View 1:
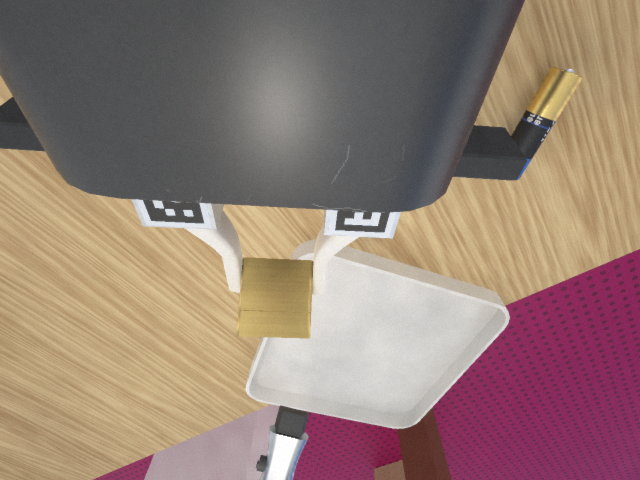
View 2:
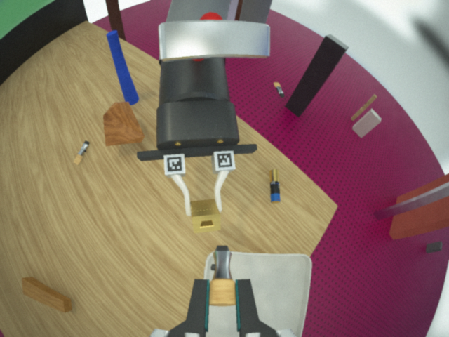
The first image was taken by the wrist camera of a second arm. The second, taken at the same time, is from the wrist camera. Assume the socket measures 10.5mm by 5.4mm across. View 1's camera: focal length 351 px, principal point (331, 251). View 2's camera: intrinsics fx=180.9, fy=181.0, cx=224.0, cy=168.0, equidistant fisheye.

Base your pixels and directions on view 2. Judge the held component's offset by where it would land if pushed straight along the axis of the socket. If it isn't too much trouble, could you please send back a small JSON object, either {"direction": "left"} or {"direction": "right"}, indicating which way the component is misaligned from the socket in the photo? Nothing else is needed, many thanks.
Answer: {"direction": "right"}
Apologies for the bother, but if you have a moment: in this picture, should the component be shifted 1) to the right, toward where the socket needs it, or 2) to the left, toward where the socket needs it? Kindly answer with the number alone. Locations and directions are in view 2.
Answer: 2
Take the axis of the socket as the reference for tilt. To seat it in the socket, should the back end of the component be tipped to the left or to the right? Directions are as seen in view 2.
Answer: right
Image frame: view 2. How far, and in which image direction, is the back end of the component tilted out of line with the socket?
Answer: 13° to the left
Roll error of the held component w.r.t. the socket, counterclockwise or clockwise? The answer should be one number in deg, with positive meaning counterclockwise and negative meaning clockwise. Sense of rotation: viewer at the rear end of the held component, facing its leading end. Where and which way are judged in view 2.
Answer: 0
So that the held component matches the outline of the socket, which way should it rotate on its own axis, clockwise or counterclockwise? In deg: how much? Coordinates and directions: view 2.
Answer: 0°
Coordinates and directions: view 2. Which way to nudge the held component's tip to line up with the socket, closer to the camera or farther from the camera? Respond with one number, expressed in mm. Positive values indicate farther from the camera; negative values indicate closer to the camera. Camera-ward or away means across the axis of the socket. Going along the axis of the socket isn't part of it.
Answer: -6.4
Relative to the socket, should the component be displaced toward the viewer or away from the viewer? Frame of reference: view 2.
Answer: Toward the viewer
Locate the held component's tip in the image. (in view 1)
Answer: (294, 411)
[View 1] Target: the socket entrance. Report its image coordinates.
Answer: (275, 336)
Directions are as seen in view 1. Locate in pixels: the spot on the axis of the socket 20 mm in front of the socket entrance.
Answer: (271, 403)
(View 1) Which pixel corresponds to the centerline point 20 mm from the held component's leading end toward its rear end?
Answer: (277, 476)
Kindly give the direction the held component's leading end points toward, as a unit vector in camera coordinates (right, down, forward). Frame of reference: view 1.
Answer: [0.25, -0.96, 0.15]
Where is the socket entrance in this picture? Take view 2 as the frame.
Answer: (206, 223)
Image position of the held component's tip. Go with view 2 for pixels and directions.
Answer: (222, 247)
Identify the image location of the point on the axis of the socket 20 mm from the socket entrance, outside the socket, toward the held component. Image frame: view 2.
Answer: (211, 240)
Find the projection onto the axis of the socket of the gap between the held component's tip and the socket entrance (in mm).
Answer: 23.3 mm
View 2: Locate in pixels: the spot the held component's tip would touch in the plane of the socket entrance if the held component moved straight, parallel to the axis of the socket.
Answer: (216, 227)
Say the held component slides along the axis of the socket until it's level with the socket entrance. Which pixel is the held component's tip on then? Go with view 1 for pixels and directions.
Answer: (298, 336)
